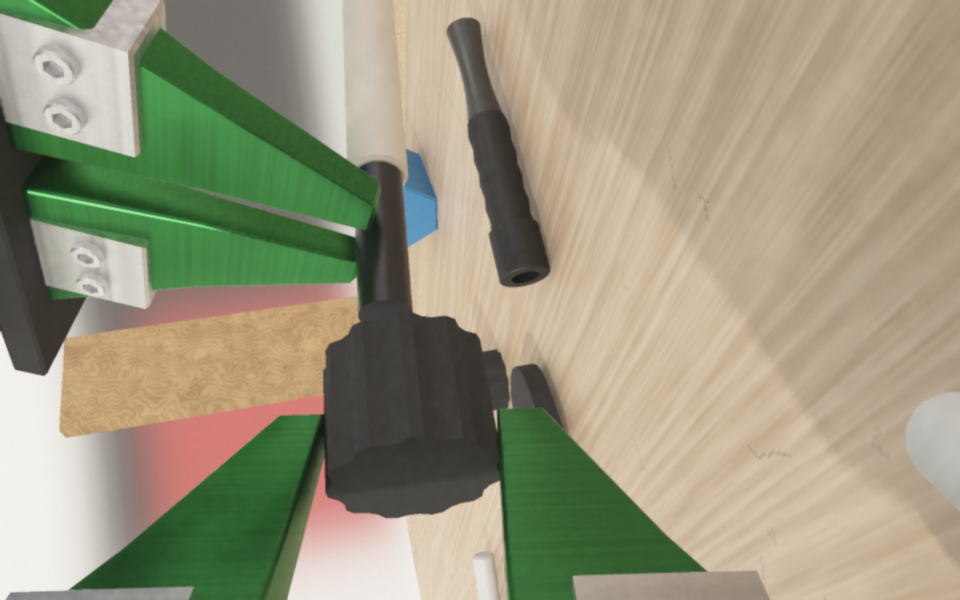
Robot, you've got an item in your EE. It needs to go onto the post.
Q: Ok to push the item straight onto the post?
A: No. Tilt the item's rear end 7° away from the camera, pivoting on its leading end. Move the item 2.2 mm left. Then push it straight on.
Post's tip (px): (385, 314)
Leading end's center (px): (403, 361)
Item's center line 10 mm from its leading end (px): (410, 423)
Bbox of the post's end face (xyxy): [358, 300, 413, 328]
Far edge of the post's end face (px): (386, 328)
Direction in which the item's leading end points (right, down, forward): [-0.15, -0.77, 0.62]
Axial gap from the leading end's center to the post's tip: 8.1 mm
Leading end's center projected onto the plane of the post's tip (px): (400, 312)
